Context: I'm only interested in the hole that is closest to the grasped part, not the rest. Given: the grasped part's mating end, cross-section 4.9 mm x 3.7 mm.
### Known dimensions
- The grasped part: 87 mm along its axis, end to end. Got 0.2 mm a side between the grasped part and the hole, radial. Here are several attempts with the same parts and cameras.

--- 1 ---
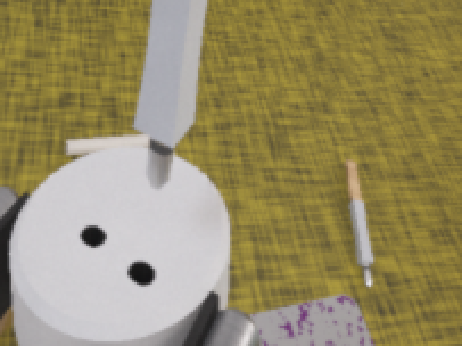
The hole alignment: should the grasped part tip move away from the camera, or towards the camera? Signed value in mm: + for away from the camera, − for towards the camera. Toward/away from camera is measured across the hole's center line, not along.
0.2

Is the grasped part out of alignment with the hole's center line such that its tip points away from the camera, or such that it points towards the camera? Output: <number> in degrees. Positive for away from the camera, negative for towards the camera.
2

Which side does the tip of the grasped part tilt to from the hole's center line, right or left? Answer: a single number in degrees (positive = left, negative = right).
6

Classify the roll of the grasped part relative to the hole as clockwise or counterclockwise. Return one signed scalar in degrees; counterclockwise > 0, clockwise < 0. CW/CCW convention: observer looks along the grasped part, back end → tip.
8

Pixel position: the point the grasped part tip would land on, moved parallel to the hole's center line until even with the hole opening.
(155, 273)

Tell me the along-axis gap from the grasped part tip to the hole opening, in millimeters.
20.6 mm

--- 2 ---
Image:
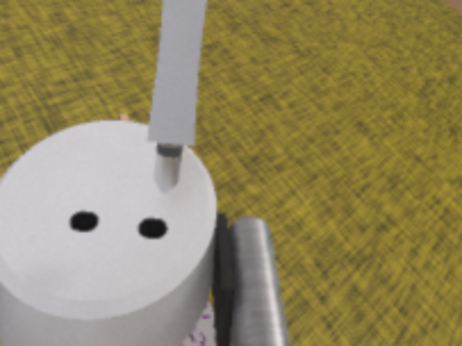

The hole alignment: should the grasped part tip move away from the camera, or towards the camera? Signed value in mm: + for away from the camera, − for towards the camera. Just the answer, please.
1.2

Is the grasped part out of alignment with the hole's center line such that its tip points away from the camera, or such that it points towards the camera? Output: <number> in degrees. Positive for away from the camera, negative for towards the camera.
0

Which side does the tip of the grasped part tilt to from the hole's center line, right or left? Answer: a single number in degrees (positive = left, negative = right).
3

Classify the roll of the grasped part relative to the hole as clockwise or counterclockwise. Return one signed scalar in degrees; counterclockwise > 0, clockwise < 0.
4

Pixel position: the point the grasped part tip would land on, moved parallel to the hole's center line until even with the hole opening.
(164, 233)

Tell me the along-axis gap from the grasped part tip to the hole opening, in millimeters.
10.3 mm

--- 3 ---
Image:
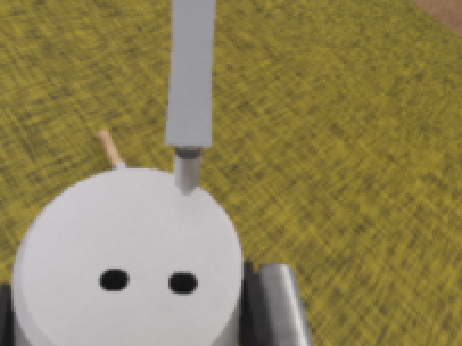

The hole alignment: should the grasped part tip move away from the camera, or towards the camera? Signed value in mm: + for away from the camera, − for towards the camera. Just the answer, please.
0.0

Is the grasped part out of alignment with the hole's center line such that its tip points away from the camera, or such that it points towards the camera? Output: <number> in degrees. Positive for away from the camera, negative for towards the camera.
0

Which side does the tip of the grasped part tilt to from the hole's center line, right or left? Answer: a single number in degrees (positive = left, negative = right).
0

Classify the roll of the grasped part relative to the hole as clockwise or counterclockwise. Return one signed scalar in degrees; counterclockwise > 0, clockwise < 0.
0

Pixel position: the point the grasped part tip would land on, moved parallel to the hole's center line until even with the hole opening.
(182, 282)

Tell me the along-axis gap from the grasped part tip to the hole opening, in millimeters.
21.6 mm

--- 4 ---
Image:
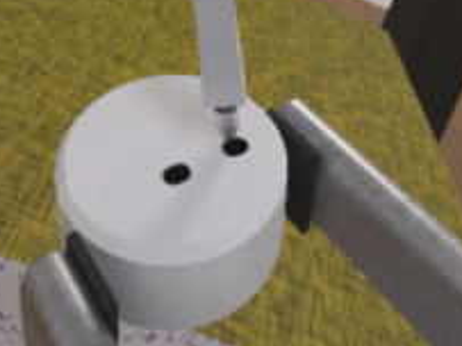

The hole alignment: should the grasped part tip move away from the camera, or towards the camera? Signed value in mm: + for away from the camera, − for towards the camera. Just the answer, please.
-2.0

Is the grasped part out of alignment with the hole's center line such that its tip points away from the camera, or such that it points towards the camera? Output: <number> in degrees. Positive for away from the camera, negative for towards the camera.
10

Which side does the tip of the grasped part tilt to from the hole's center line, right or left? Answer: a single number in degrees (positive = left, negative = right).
-5

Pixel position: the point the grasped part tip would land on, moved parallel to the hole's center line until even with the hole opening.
(228, 138)

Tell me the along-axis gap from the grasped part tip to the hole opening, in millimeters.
0.7 mm
